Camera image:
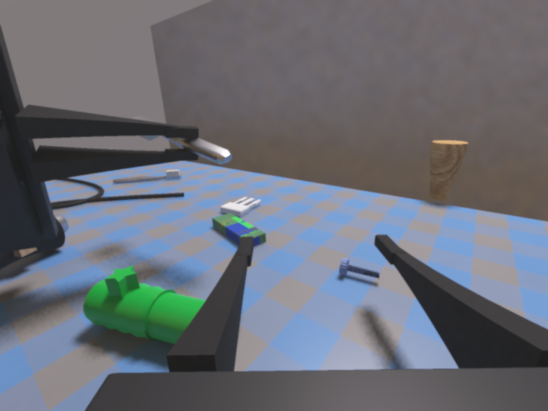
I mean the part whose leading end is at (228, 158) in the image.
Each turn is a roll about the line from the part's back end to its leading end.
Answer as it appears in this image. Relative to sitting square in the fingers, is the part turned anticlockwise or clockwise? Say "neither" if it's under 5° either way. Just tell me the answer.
Anticlockwise
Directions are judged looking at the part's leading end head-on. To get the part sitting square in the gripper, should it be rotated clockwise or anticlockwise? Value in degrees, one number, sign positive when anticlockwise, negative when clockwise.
-15
